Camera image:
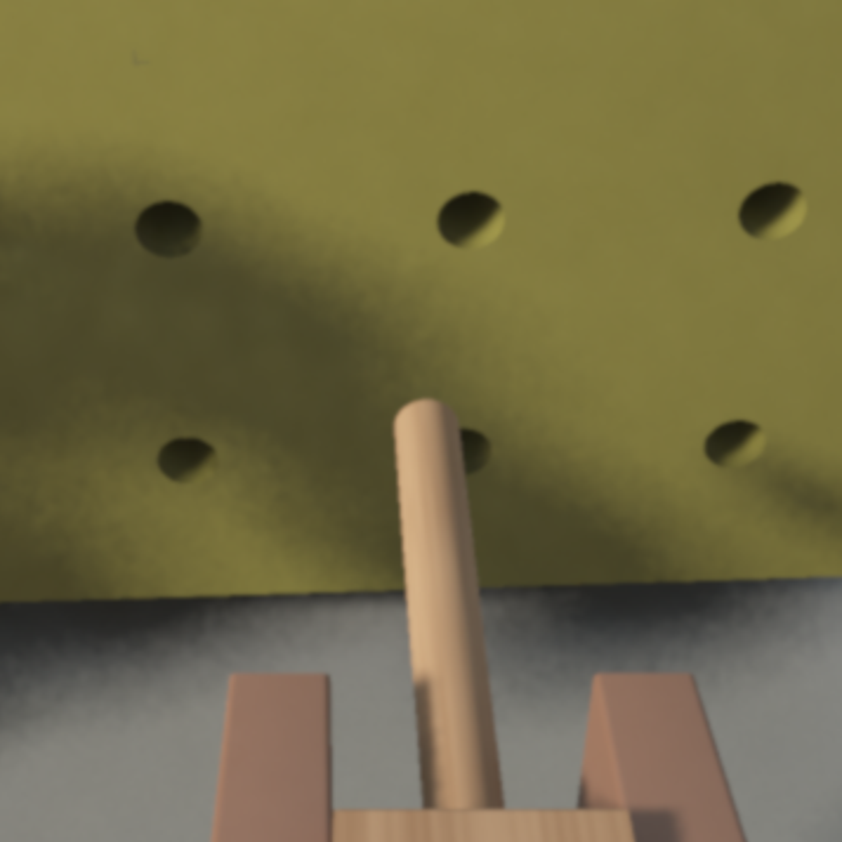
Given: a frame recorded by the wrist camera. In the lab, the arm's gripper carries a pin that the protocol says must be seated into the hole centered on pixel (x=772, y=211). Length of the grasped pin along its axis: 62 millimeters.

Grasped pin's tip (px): (426, 425)
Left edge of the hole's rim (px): (738, 220)
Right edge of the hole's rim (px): (806, 202)
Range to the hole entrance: 15.9 cm
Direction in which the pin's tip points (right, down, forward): [0.00, -0.57, 0.82]
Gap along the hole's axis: 19 mm
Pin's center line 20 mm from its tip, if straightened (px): (447, 602)
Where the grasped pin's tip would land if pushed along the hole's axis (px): (410, 292)
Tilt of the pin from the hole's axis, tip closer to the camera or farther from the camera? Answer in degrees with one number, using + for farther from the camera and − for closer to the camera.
+3
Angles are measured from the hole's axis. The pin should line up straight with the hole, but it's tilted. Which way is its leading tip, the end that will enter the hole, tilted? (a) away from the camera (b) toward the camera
a
